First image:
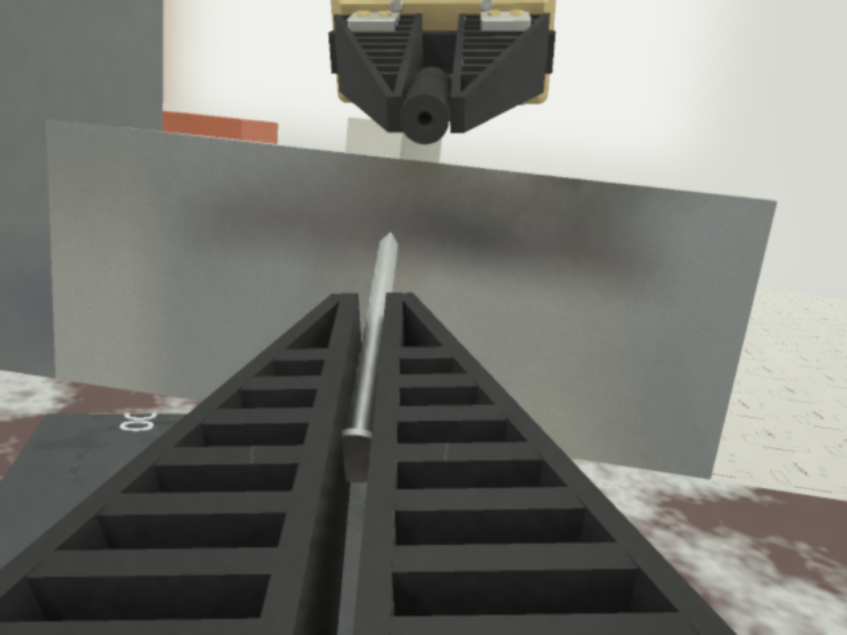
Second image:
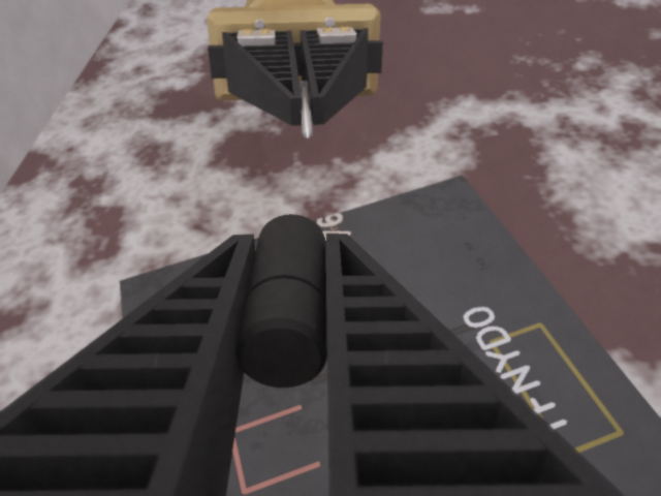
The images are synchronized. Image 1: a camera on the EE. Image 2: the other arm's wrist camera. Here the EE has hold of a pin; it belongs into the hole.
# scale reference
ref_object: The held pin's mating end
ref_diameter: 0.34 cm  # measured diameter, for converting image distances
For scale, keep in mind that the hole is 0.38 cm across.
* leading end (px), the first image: (390, 233)
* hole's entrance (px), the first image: (424, 120)
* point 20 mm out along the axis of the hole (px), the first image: (419, 143)
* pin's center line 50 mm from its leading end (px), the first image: (364, 401)
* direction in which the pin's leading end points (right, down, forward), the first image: [0.03, -0.53, 0.85]
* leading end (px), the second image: (307, 138)
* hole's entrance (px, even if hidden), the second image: (292, 244)
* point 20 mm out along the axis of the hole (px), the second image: (296, 202)
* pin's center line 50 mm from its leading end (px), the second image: (304, 96)
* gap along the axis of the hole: 69.9 mm
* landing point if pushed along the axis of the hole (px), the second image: (300, 249)
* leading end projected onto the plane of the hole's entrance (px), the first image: (418, 124)
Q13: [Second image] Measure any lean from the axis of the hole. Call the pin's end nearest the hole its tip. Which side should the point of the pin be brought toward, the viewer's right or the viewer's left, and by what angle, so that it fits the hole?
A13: The viewer's left, 3°
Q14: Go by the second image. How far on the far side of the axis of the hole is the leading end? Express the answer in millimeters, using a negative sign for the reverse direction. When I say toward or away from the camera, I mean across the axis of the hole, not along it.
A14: +1.1
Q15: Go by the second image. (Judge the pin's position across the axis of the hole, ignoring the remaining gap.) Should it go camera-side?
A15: Yes.
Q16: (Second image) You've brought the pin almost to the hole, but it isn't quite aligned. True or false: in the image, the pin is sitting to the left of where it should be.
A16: False
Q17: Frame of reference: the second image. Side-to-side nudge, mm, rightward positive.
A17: -1.8 mm
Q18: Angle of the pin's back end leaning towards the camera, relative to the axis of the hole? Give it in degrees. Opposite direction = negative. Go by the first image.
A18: +1
